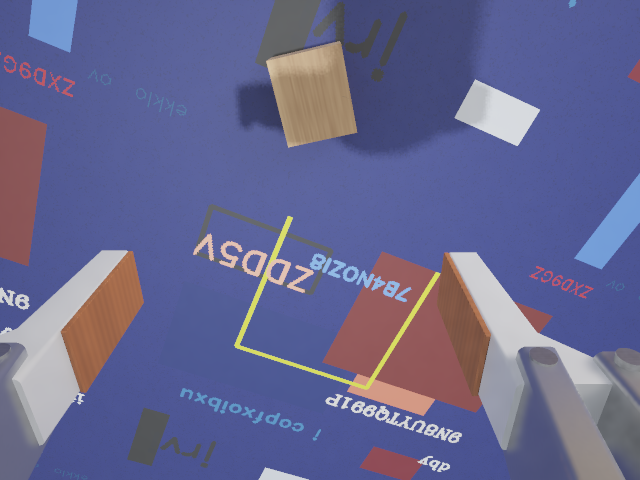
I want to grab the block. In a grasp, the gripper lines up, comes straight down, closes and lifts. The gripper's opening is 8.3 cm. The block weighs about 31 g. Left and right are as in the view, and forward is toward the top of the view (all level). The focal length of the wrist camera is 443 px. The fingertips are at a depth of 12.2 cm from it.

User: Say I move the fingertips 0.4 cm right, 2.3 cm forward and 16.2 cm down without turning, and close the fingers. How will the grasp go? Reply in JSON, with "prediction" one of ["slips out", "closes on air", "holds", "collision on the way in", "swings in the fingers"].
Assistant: {"prediction": "holds"}

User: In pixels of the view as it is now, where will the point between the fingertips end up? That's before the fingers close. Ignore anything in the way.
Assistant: (315, 98)

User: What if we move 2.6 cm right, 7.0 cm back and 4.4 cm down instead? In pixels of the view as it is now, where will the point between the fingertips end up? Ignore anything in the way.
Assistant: (361, 362)

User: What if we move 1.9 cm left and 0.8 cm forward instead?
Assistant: (217, 252)
